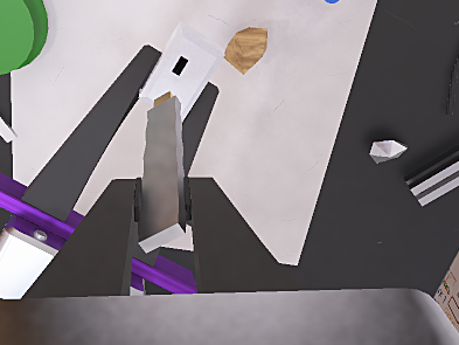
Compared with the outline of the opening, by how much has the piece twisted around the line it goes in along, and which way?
Clockwise, 27.8°.
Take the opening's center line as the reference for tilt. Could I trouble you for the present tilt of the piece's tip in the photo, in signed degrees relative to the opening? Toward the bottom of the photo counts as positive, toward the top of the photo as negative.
-6.0°
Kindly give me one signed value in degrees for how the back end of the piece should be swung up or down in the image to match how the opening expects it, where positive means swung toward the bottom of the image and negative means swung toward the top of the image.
-6.0°
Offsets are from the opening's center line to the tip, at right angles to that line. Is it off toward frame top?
No
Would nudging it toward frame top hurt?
No
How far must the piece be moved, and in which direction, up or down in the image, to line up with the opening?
5.4 mm up
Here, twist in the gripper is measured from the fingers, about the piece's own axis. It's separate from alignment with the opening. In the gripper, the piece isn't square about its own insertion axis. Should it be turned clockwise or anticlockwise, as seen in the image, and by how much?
clockwise, 29.9°
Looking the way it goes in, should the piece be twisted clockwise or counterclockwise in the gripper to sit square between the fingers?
It should be twisted clockwise in the gripper.
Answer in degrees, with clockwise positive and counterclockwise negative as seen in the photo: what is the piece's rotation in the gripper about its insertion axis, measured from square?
-29.9°
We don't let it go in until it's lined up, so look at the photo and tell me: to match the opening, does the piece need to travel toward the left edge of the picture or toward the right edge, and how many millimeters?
Toward the right edge, 5.7 mm
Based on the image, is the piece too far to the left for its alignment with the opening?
Yes
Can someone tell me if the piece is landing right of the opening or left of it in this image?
It's landing left of it.
